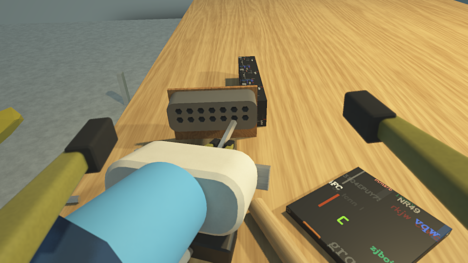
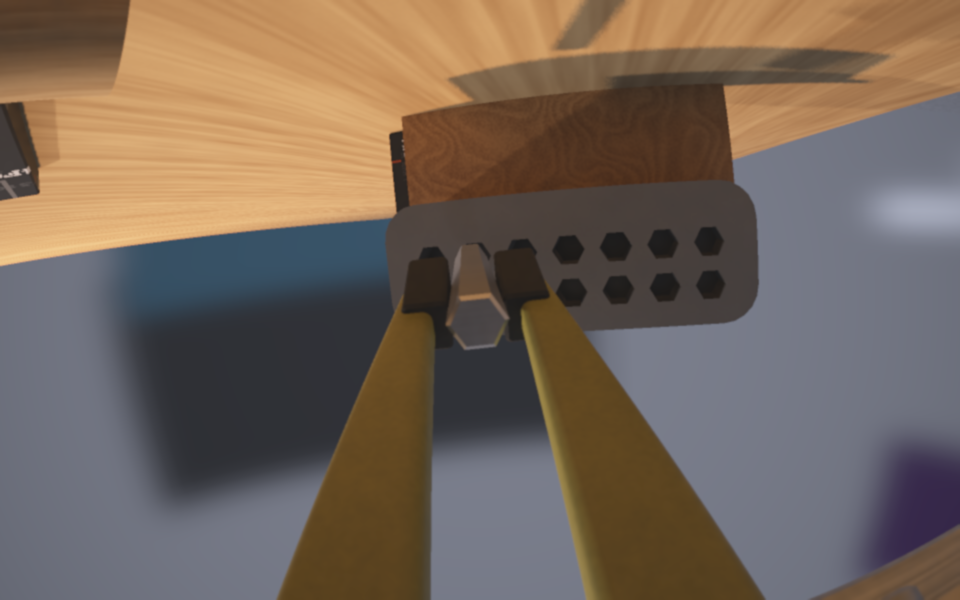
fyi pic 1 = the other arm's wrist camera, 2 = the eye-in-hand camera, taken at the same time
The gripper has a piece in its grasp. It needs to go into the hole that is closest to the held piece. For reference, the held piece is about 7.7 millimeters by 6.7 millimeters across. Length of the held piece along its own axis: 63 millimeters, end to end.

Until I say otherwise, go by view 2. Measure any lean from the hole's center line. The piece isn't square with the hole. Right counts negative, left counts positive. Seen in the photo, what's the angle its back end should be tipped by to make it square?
15°

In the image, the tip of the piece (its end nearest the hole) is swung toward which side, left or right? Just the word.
left

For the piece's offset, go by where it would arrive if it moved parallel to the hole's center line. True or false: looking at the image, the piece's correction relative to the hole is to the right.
False

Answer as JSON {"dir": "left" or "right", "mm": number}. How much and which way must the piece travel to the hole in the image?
{"dir": "left", "mm": 1}
